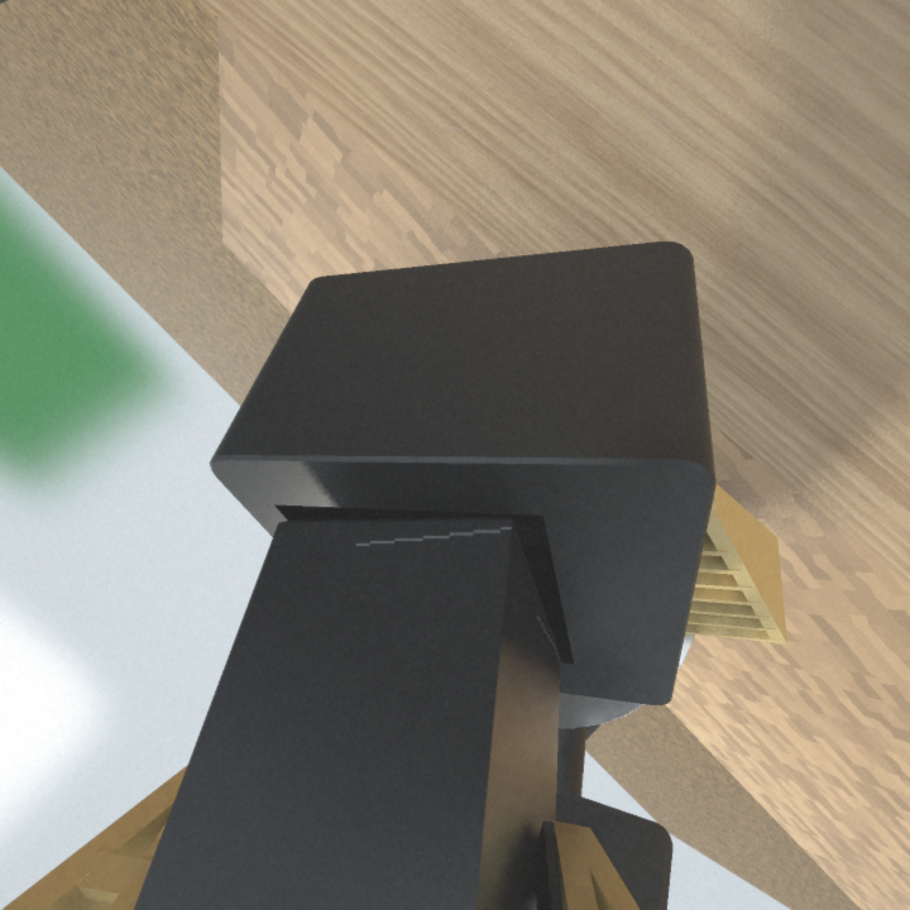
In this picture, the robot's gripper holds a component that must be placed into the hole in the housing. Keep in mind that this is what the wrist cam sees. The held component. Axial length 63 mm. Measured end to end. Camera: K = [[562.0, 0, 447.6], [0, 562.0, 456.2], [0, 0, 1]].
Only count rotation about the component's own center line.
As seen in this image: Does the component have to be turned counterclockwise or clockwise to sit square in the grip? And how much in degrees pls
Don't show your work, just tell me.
20.7 degrees clockwise
